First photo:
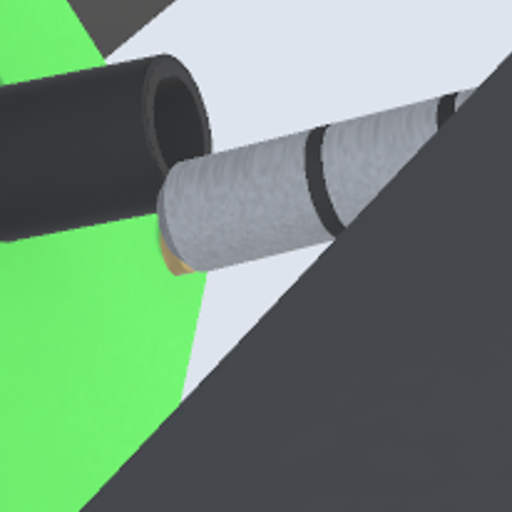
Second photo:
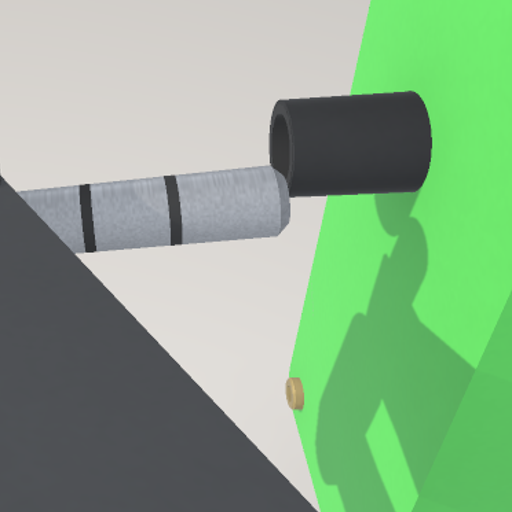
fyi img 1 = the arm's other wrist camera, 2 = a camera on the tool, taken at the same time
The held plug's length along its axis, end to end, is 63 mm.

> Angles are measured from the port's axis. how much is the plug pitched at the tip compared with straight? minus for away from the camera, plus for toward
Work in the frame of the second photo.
+3°

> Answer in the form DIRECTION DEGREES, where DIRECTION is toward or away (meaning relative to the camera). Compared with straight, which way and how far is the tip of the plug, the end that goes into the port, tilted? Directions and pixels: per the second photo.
toward 3

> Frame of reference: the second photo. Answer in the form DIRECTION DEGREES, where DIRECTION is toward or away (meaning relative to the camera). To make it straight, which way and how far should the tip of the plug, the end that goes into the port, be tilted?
away 3

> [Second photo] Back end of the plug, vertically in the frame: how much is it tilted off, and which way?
3°, down

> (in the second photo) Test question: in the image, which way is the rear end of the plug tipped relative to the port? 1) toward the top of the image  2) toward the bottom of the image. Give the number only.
2

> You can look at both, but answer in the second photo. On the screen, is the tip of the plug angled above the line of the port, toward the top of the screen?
Yes

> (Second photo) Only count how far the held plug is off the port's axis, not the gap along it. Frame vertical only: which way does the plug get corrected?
Toward the top

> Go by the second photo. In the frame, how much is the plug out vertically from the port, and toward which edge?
5 mm, toward the bottom edge

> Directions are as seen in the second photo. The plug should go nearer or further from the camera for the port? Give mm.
Further, 6 mm.

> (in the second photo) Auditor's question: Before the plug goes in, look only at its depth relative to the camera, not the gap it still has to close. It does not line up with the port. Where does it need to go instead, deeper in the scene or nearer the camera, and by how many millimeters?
Deeper in the scene, 6 mm
